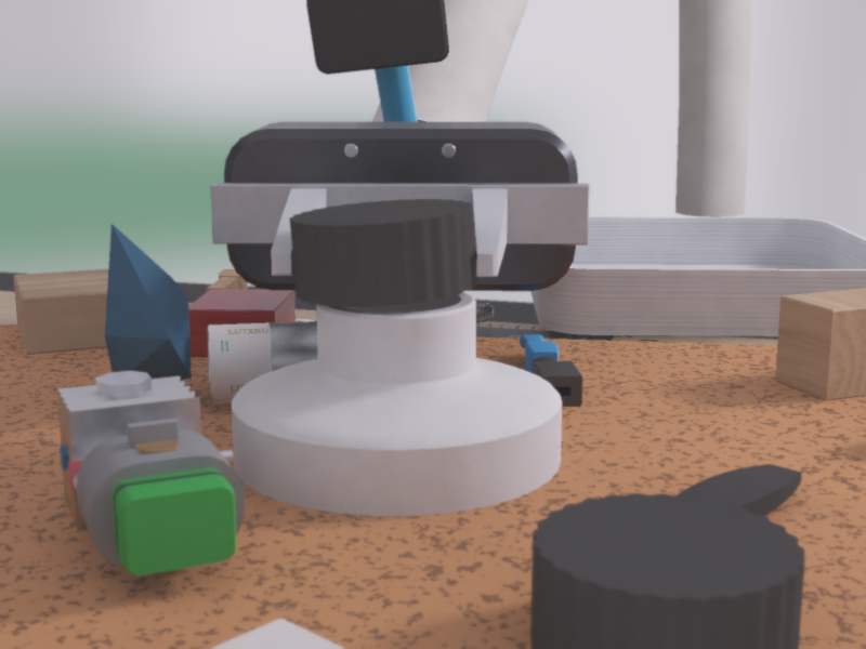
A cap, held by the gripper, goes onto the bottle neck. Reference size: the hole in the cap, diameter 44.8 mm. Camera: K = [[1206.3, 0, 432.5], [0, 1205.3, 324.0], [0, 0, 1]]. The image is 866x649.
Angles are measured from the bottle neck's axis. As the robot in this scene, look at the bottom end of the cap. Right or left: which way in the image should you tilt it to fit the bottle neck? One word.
left

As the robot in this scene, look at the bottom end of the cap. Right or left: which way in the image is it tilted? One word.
right

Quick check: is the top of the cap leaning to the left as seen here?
Yes.

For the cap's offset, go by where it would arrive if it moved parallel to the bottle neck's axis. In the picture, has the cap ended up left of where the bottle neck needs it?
Yes

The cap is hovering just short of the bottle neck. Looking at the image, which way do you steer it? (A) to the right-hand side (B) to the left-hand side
A

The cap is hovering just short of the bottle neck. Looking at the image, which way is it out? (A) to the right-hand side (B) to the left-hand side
B

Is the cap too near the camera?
No

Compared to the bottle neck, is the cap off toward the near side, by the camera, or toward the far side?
Toward the far side, 3.4 mm.
